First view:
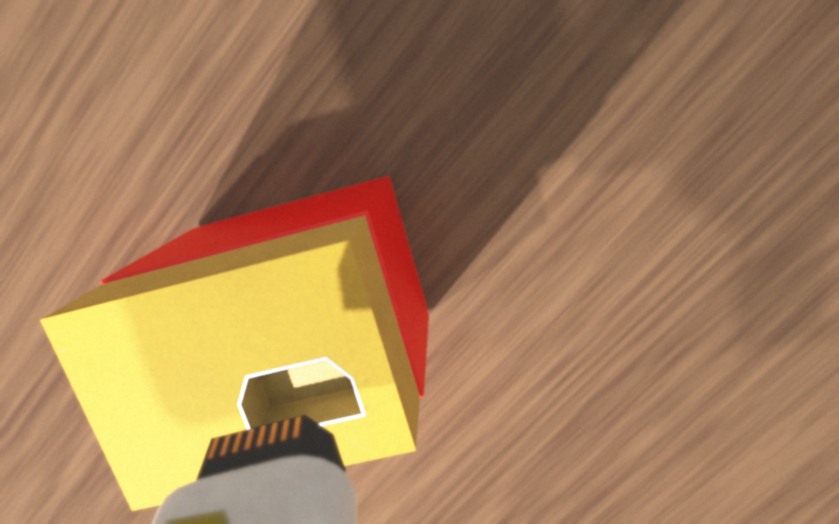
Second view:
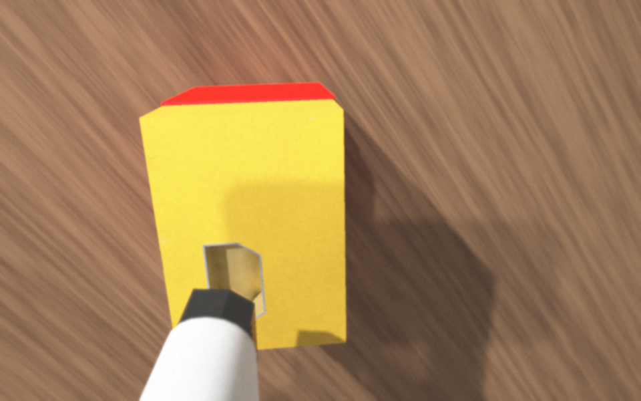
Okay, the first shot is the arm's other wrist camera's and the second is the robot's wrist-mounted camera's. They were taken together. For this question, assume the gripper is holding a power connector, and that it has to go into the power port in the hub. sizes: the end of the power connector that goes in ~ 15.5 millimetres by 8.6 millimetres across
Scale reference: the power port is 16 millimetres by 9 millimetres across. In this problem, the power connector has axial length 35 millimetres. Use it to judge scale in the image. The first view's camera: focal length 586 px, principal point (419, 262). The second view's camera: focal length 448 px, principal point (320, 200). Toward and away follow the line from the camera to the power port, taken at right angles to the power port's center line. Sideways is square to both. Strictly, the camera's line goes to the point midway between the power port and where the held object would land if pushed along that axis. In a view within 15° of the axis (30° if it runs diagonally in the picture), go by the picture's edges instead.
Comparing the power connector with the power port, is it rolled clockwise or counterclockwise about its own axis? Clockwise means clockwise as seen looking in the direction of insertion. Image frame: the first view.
Clockwise

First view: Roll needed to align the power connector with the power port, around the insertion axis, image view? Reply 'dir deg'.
ccw 2

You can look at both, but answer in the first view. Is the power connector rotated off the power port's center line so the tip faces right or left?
Left

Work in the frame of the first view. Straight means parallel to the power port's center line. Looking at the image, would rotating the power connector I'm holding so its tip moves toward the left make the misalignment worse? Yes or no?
Yes
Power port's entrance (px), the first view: (297, 397)
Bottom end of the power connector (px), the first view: (270, 455)
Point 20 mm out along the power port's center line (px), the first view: (250, 495)
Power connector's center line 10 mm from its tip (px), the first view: (256, 521)
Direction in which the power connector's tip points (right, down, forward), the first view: [-0.10, -0.35, 0.93]
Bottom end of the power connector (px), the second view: (227, 330)
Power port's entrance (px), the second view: (235, 286)
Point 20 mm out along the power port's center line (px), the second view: (221, 361)
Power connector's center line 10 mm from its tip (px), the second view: (212, 385)
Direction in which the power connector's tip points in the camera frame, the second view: [0.01, -0.44, 0.90]
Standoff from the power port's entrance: 13 mm
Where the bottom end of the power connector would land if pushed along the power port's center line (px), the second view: (235, 286)
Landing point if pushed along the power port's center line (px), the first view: (297, 397)

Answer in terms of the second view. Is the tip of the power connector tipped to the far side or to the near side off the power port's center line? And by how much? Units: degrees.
8 degrees to the near side
